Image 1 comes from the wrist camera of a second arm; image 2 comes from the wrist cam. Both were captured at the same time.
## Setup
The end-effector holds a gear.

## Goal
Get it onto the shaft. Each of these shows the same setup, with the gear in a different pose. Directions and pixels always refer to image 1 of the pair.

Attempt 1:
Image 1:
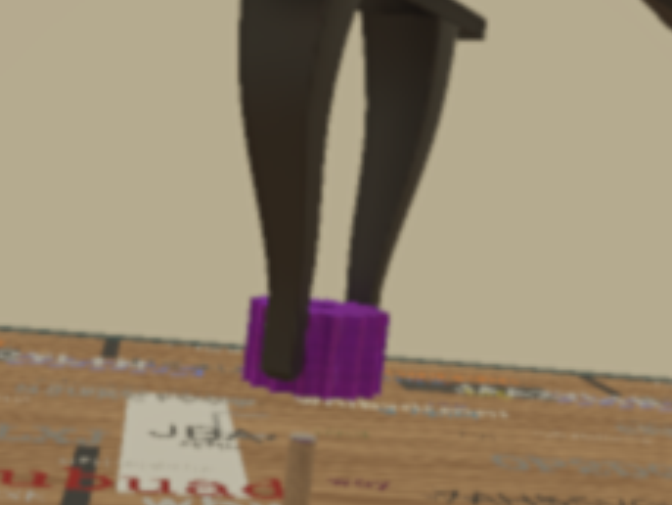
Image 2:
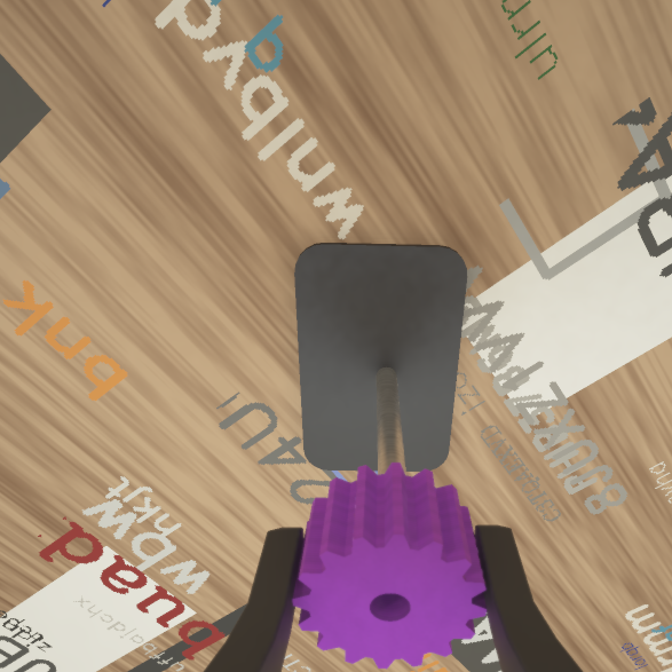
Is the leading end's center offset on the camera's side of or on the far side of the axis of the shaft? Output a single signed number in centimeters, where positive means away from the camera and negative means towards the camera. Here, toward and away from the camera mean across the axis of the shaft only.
0.11

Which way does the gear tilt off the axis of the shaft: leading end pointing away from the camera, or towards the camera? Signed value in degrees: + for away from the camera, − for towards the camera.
-1
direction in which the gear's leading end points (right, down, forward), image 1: [-0.12, 0.98, 0.17]
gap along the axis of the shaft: 1.20 cm

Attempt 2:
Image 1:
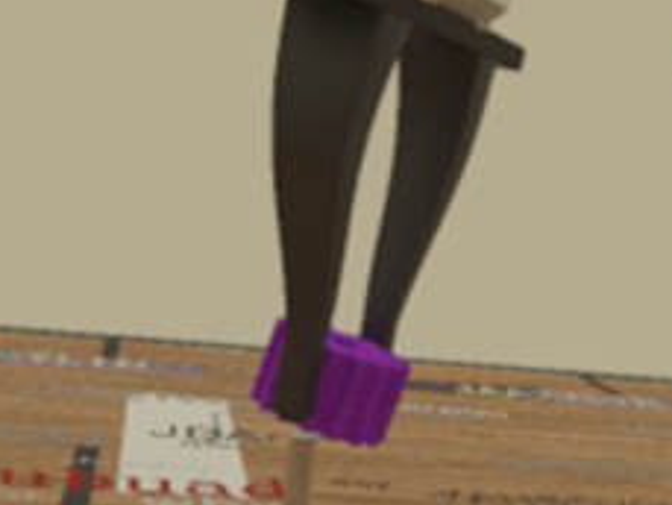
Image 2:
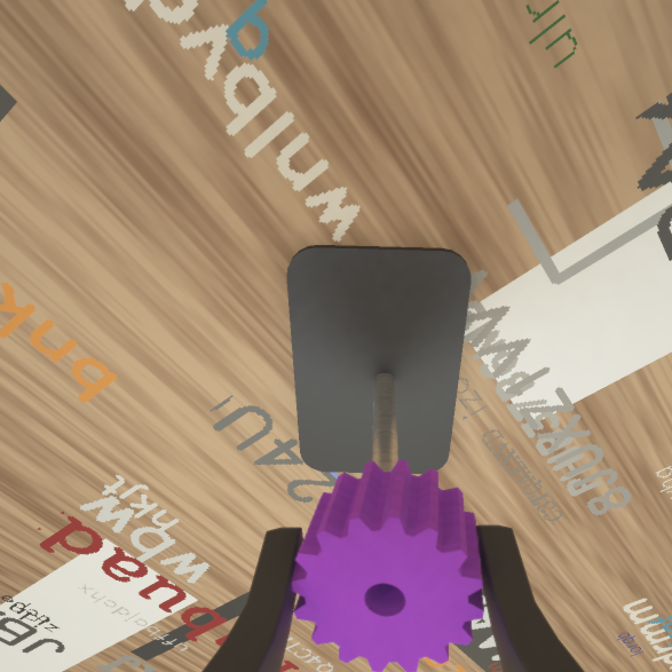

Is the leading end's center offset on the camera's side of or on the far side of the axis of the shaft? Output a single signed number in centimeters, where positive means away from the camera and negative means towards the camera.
-0.31

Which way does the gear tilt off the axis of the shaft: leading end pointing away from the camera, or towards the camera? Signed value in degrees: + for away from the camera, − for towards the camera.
0
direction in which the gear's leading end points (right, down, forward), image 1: [-0.35, 0.92, 0.18]
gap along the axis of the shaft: 0.55 cm

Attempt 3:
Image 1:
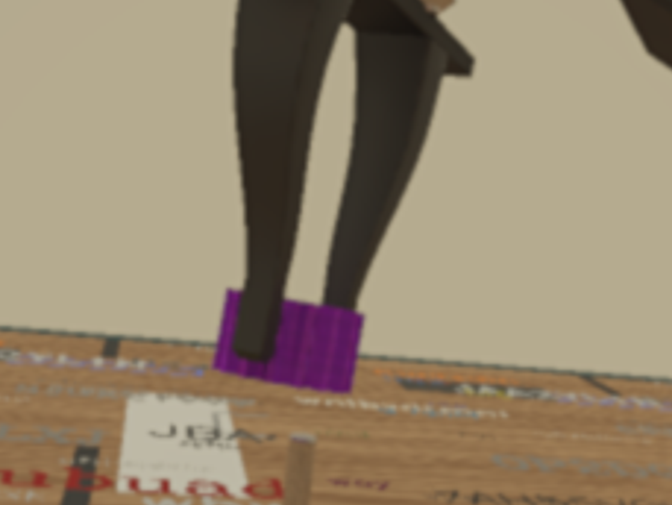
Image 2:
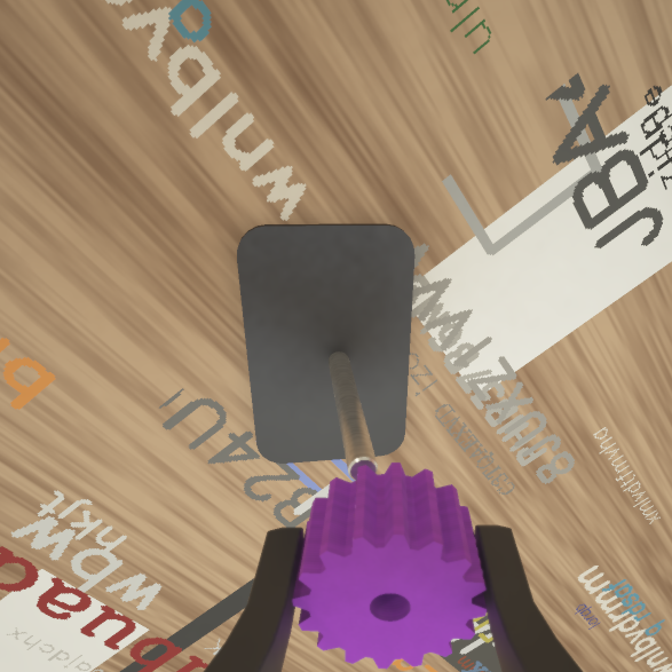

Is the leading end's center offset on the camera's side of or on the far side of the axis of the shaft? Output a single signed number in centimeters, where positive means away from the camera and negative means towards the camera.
-0.04

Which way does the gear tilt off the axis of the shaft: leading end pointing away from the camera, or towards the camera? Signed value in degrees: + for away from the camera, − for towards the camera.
-8
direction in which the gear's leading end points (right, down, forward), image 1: [-0.18, 0.98, 0.04]
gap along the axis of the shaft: 1.27 cm

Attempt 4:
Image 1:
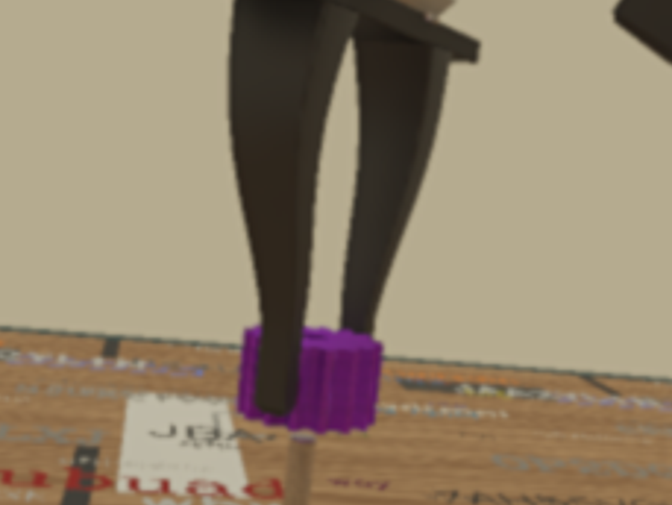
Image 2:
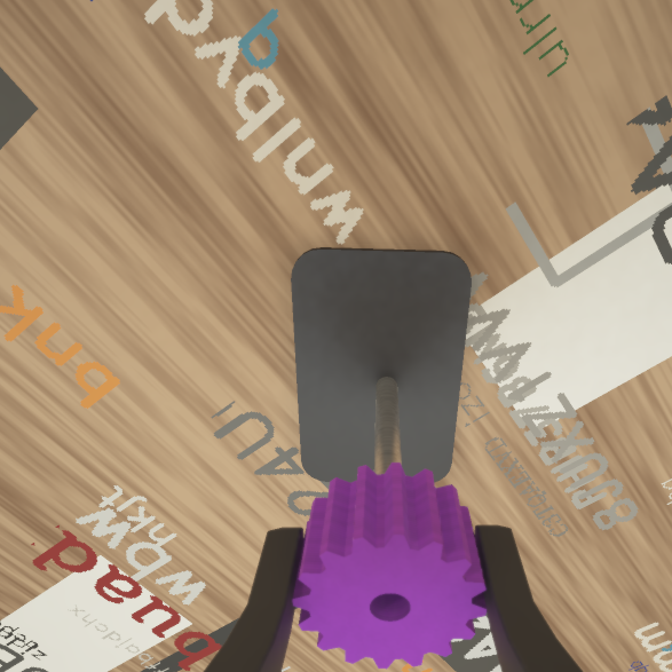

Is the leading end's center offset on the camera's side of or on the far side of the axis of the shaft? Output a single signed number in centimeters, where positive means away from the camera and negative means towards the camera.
0.00

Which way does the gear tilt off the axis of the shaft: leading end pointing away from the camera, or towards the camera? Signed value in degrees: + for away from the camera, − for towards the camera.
0
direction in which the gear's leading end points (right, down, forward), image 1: [-0.11, 0.98, 0.19]
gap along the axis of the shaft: 0.50 cm
